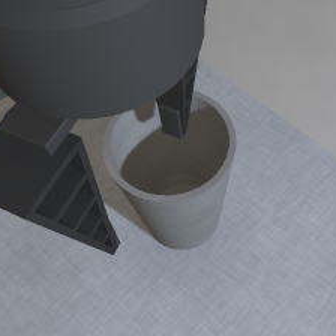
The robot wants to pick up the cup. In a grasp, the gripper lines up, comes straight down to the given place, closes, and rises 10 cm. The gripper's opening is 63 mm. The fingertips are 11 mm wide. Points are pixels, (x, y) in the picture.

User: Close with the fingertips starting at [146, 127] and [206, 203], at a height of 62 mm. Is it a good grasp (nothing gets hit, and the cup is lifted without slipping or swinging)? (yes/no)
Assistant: no
